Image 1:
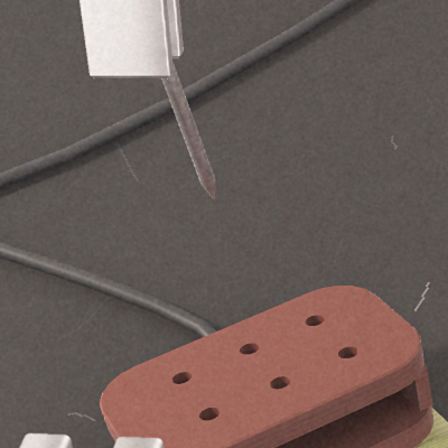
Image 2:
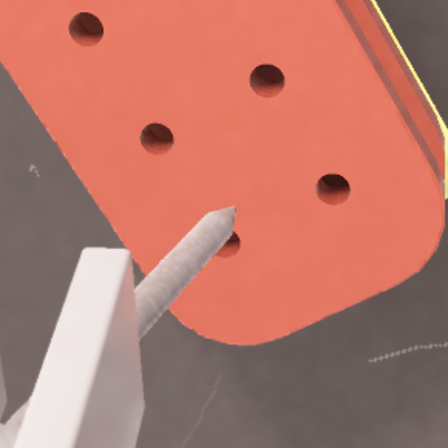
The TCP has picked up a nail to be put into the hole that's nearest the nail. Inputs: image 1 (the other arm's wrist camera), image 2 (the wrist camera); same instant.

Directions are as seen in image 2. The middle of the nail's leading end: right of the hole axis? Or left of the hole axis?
Right
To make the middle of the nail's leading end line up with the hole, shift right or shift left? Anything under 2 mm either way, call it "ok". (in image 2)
ok
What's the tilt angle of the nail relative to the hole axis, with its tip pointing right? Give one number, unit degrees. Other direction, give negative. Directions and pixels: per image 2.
11
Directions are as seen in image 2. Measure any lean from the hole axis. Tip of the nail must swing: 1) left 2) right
1
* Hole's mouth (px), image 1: [249, 348]
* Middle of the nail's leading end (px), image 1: [214, 199]
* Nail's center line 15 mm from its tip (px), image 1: [191, 135]
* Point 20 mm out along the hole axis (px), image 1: [226, 264]
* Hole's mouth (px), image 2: [267, 80]
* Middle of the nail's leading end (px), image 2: [234, 208]
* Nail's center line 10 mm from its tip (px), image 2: [193, 252]
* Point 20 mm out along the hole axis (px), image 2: [241, 146]
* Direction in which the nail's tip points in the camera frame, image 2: [0.32, -0.36, 0.88]
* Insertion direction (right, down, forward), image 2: [0.14, -0.40, 0.90]
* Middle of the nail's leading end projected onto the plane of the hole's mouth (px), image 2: [278, 86]
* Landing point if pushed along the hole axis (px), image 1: [253, 344]
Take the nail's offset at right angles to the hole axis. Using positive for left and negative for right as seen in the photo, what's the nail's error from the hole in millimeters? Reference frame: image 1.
-1 mm
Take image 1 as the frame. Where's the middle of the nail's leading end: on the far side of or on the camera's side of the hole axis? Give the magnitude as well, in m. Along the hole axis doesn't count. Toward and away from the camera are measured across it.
0.001 m to the far side
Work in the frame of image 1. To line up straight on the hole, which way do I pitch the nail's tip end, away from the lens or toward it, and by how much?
Toward the lens, 10°
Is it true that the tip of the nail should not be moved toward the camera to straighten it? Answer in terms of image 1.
No
